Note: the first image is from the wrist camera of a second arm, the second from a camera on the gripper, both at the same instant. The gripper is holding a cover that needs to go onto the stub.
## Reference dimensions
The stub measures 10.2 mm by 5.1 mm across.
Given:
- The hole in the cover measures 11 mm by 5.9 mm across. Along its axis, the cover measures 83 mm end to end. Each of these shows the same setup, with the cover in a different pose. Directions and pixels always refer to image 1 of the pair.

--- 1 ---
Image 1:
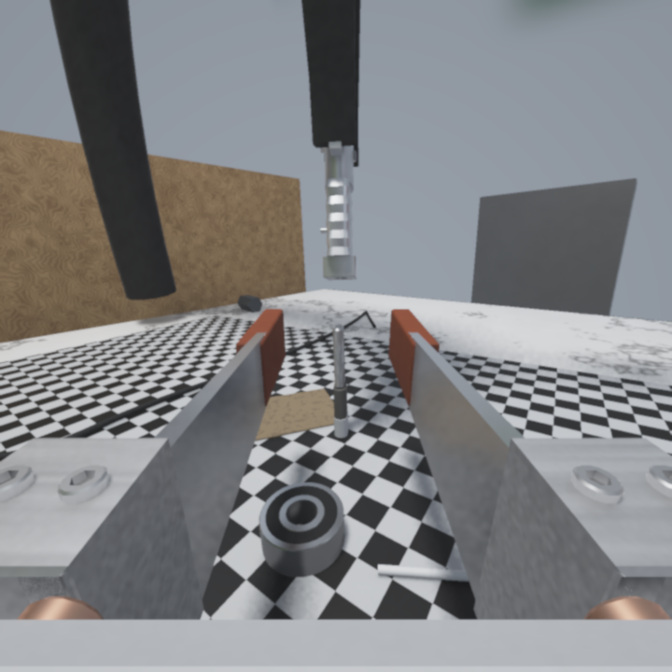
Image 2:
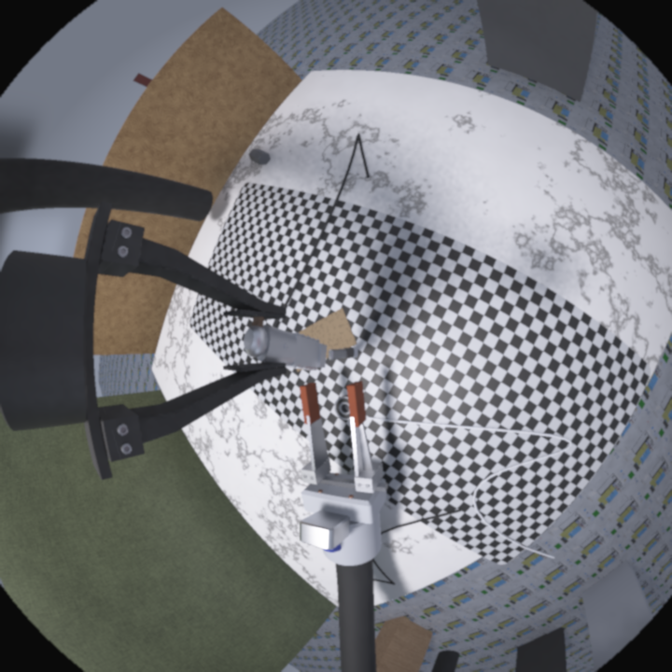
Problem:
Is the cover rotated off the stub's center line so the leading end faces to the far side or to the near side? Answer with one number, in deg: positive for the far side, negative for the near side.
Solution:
-9.8
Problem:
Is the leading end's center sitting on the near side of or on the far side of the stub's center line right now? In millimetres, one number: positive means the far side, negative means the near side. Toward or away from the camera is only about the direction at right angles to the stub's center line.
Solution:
-0.2
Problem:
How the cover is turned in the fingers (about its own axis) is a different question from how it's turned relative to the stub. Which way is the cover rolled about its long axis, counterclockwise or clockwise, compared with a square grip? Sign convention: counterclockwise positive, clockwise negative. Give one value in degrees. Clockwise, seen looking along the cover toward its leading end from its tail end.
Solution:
0.0
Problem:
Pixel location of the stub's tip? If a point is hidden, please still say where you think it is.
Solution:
[338, 326]
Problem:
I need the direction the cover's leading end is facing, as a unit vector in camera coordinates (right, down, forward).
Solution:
[0.02, 0.99, 0.10]
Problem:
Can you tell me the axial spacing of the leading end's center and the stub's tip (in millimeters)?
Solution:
23.2 mm

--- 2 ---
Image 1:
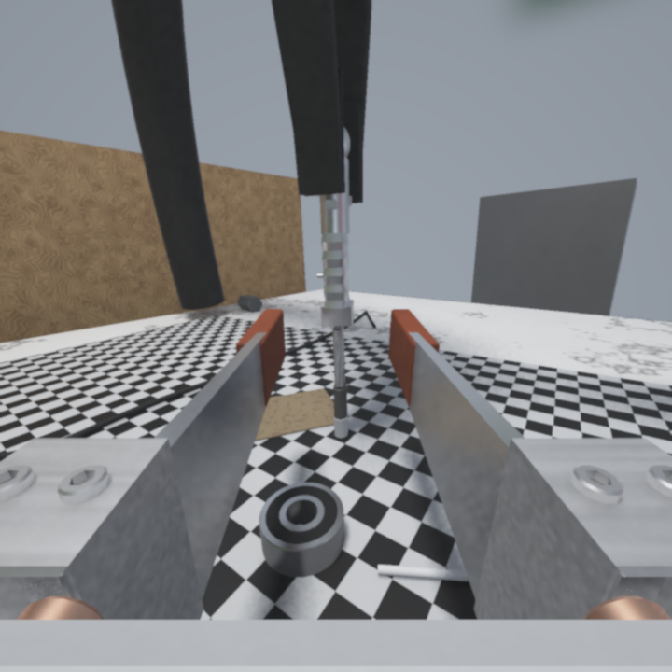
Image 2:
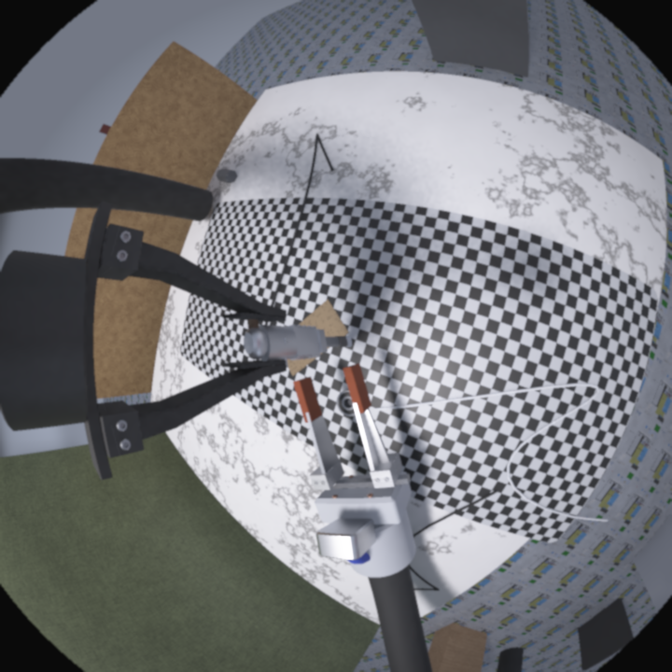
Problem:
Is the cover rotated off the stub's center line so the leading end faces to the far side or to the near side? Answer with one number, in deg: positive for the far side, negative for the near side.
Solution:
+0.4
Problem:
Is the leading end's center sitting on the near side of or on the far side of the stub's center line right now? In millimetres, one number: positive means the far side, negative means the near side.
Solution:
-0.2
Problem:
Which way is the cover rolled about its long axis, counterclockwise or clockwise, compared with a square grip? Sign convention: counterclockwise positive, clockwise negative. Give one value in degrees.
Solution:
+10.9
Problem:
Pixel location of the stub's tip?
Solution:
[338, 326]
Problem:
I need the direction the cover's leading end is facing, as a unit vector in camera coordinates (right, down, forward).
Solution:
[0.03, 0.96, 0.28]
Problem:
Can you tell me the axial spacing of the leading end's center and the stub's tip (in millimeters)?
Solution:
2.6 mm
